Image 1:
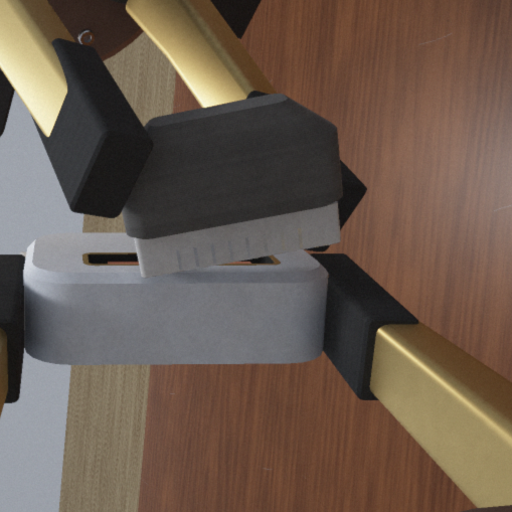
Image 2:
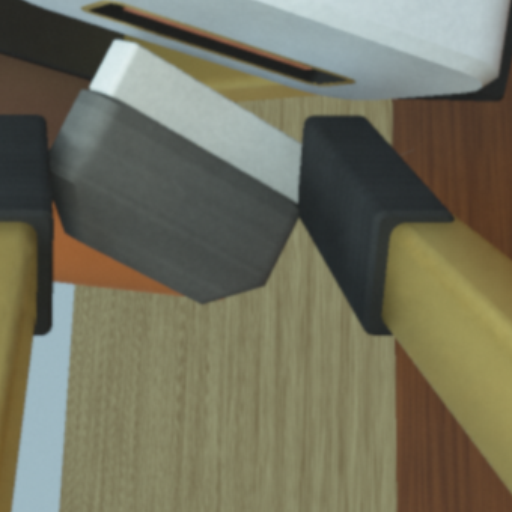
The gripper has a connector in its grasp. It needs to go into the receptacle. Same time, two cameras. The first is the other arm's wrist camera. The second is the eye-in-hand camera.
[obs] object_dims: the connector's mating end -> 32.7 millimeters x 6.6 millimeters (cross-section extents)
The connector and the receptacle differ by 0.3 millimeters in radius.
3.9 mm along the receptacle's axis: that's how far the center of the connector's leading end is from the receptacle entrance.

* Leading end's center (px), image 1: [237, 253]
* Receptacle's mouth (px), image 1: [179, 258]
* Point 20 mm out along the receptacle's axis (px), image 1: [183, 148]
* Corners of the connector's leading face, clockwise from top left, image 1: [139, 262], [330, 227], [342, 243], [142, 279]
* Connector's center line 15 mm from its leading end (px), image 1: [225, 169]
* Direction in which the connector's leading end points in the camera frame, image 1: [0.20, 0.91, 0.36]
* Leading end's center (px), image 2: [221, 99]
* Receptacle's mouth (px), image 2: [221, 46]
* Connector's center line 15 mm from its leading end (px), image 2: [169, 201]
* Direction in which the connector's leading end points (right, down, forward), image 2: [0.47, -0.88, 0.08]
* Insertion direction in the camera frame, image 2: [0.22, -0.96, 0.17]
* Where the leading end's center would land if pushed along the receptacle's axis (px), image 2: [227, 70]
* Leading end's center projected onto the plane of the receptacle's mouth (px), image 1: [236, 275]
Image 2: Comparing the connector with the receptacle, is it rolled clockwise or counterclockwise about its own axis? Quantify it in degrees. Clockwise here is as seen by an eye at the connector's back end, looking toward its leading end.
3 deg clockwise
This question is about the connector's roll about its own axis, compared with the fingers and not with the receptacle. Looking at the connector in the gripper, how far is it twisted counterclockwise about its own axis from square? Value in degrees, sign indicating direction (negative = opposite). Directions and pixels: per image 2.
-23
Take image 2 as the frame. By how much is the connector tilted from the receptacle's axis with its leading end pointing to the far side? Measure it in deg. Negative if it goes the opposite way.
-2
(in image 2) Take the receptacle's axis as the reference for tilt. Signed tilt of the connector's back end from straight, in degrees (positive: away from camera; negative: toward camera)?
+2°
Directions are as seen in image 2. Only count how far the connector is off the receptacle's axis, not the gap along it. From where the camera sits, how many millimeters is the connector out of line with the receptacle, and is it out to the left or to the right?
1.4 mm, to the right
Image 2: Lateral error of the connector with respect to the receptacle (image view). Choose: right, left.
Right
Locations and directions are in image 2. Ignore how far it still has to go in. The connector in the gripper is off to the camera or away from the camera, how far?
Away from the camera, 13.5 mm.
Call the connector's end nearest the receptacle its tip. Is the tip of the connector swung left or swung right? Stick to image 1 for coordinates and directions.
It's swung right.
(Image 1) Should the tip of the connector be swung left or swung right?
It should be swung left.
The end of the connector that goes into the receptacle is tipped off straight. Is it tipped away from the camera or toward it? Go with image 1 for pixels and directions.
away
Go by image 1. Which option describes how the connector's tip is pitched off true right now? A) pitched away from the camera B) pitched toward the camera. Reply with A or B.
A
